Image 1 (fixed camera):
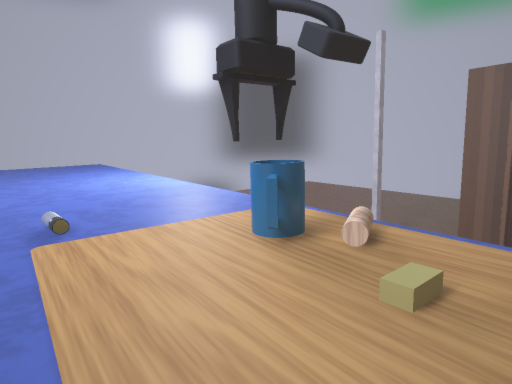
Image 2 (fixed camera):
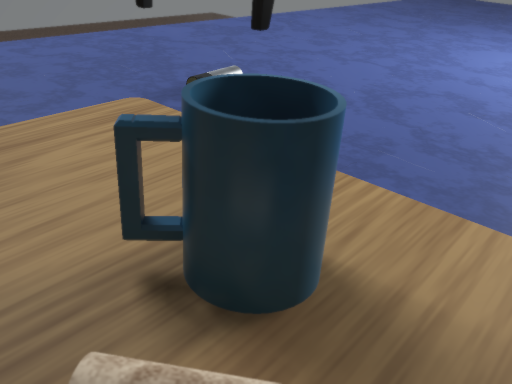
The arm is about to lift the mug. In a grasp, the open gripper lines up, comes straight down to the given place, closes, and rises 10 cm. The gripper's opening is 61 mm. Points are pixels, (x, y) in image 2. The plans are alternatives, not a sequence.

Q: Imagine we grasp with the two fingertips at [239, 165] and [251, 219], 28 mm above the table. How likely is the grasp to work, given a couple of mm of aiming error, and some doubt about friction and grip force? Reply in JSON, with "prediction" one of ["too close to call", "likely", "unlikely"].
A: {"prediction": "likely"}

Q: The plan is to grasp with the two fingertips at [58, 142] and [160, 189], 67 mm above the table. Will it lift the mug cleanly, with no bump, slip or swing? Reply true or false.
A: false

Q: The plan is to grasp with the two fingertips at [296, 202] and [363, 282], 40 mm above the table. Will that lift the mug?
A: Yes
